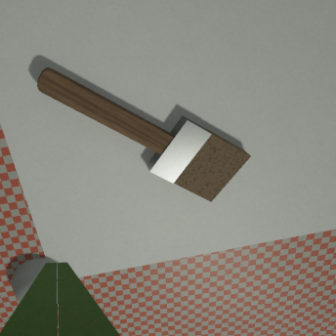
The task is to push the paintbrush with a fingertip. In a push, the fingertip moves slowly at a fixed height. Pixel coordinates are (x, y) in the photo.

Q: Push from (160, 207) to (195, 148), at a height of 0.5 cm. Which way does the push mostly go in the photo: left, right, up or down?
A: up

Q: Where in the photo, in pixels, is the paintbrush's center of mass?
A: (163, 142)

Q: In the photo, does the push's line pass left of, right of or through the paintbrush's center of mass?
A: Right of it

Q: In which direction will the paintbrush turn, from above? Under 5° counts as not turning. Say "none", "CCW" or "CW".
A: CCW
